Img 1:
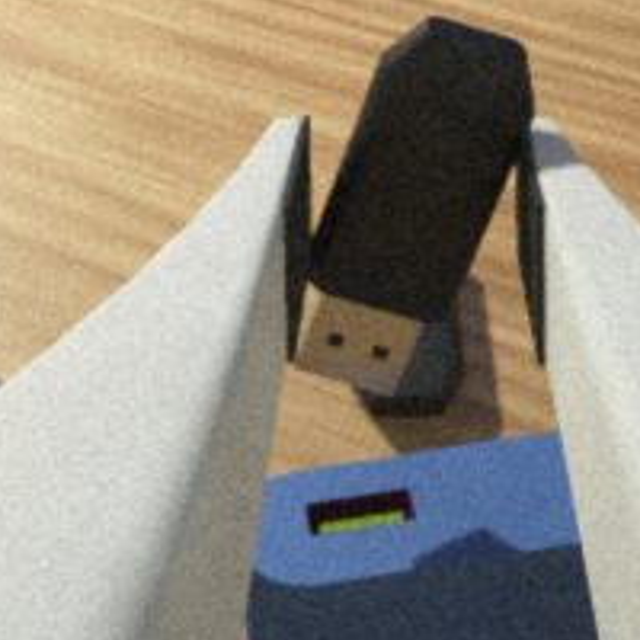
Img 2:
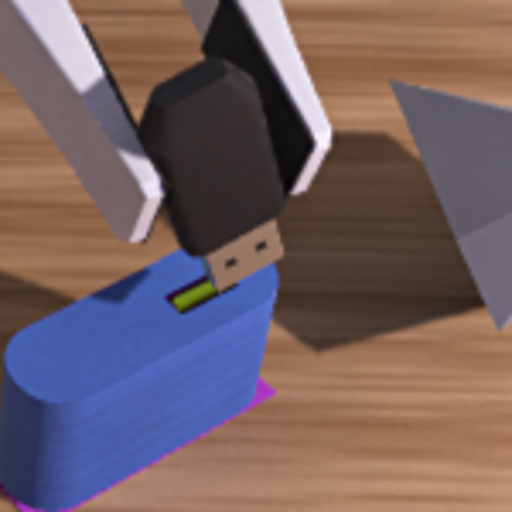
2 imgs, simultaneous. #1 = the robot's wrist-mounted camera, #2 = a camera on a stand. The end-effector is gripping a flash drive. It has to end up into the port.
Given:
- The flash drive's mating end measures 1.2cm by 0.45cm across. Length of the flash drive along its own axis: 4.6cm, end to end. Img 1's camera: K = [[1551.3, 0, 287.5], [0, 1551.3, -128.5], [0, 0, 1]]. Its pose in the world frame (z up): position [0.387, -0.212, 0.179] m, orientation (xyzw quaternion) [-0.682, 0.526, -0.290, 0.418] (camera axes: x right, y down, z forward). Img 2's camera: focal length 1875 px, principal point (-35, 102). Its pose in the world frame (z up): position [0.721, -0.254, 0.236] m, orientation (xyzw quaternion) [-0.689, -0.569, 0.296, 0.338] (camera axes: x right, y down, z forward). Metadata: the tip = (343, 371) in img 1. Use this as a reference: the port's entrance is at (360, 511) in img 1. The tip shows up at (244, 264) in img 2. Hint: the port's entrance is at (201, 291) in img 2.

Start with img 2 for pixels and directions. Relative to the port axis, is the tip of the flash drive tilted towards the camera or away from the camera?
Away
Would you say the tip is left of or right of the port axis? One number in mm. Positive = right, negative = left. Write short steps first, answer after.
Tip at (244, 264), port at (201, 291)
Gap along the axis ≈ 13.4 mm
Pushed straight in, it lands at (233, 322)
Its miss has a component of 37.6 px right
Scale that way ≈ 6.26 px/mm
Offset = 37.6 / 6.26 = 6.0 mm
Answer: 6.0
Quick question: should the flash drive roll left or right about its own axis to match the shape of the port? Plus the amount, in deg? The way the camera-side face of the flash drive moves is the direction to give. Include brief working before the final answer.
Across its tip, its midline runs from (211, 283) to (278, 246)
Matched to the port, that would run from (216, 288) to (273, 241)
So it's rolled about 12° left
Answer: Right, 12°
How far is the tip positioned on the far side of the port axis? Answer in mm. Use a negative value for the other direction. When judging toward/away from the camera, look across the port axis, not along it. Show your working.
Img 2: tip at (244, 264), port at (201, 291)
Img 1: tip at (343, 371), port at (360, 511)
Let g be the gap along the axis, d the offset away from img 2's camera, and s the offset to the right in img 2
s ≈ 6.0 mm
In img 2 it looks 5.2 mm out along the axis: 0.69 g + 0.72 d - 0.01 s = 5.2
In img 1 it looks 15.1 mm out along the axis: 0.7 g - 0.55 d + 0.46 s = 15.1
Solving: g = 13.3 mm, d = -5.5 mm
Answer: -5.5
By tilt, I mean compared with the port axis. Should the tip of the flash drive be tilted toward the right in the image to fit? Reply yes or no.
no
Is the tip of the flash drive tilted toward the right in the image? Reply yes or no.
yes
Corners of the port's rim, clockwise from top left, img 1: (304, 503), (408, 487), (417, 519), (310, 536)
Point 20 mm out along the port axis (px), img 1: (352, 373)
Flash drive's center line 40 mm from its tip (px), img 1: (457, 86)
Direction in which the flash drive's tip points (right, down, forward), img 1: [-0.29, 0.88, 0.37]
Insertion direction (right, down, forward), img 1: [0.06, 0.92, 0.39]
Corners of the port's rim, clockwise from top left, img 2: (162, 297), (220, 267), (239, 284), (181, 315)
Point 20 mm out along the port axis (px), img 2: (216, 203)
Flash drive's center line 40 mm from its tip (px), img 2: (197, 109)
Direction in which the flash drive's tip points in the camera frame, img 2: [0.28, 0.61, 0.75]
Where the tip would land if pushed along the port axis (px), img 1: (348, 459)
